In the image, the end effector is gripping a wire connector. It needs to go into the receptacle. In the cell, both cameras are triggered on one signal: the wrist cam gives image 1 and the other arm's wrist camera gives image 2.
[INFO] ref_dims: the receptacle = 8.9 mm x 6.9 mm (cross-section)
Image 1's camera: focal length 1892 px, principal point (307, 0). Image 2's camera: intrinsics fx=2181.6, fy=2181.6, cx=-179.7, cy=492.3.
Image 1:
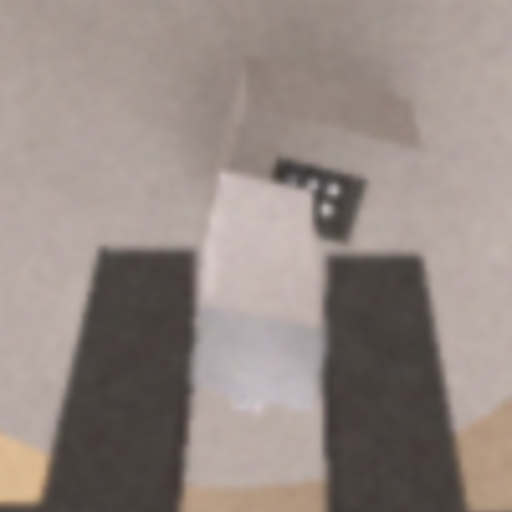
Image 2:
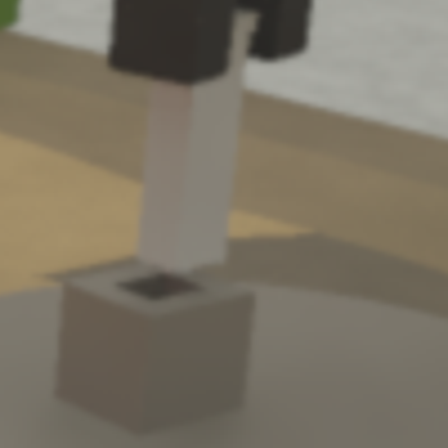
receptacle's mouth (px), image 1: (312, 201)
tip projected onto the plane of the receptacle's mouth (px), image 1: (258, 204)
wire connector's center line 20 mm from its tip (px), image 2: (196, 96)
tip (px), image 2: (180, 261)
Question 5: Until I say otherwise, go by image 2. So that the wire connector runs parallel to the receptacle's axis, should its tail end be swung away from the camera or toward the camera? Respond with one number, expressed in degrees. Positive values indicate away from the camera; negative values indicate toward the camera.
0.0
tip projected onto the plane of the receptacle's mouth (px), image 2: (178, 275)
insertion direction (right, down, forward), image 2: [-0.03, 0.91, 0.40]
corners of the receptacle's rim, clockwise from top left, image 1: (277, 156), (368, 179), (348, 245), (257, 223)
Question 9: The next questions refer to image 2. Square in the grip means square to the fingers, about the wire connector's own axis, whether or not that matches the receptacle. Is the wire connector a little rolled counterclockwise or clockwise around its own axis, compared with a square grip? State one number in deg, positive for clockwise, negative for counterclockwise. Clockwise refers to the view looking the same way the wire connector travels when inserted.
+12.0
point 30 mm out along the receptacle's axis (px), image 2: (182, 33)
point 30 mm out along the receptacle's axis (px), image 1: (323, 345)
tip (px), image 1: (258, 212)
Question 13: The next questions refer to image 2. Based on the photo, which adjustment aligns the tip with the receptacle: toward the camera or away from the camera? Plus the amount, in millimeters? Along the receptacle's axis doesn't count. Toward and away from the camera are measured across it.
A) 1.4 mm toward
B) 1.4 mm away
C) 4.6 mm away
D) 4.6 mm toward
D
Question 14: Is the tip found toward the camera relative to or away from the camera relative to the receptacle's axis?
away
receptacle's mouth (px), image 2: (159, 286)
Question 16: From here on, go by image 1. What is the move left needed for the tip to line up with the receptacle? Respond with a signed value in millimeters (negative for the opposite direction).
-5.1
